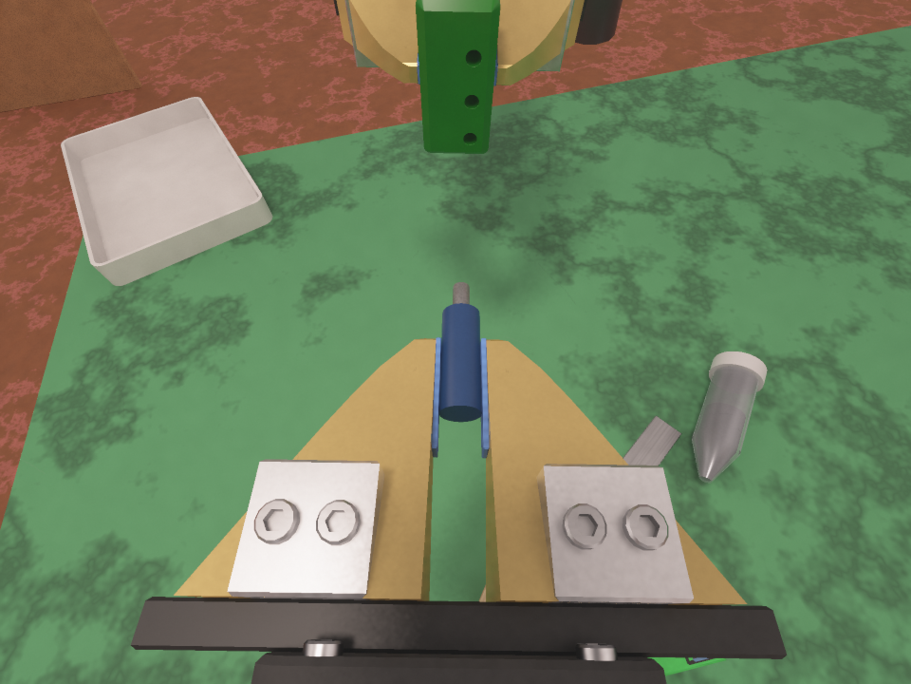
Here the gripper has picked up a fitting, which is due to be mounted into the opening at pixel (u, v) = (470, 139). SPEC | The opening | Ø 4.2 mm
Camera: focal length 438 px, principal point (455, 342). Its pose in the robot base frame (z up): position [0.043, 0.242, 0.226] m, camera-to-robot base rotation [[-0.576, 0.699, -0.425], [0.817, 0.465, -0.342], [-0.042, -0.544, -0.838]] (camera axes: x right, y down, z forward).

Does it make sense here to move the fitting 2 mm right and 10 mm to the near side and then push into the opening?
Not yet. That move goes the wrong way. Tilt the fitting's rear end 2° to the far side, pivoting on its tip. Shift the fitting 2 mm right and 10 mm to the far side. Then slide it straight in.

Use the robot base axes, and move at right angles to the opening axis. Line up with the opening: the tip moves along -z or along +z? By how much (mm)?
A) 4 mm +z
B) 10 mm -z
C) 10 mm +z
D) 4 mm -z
B

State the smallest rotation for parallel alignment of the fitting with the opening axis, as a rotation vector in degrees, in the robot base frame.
[-1, 2, -1]

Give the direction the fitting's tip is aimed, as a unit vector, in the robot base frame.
[-0.82, -0.56, 0.02]
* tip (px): (461, 287)
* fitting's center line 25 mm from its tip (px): (460, 390)
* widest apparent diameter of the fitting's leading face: 17 px
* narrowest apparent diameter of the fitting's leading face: 10 px
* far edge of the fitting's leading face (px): (461, 292)
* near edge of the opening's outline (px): (470, 133)
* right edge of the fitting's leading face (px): (469, 287)
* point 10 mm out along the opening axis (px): (469, 160)

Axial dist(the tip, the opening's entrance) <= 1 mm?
no
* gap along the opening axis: 64 mm
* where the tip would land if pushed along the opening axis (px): (464, 108)
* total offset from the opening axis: 10 mm
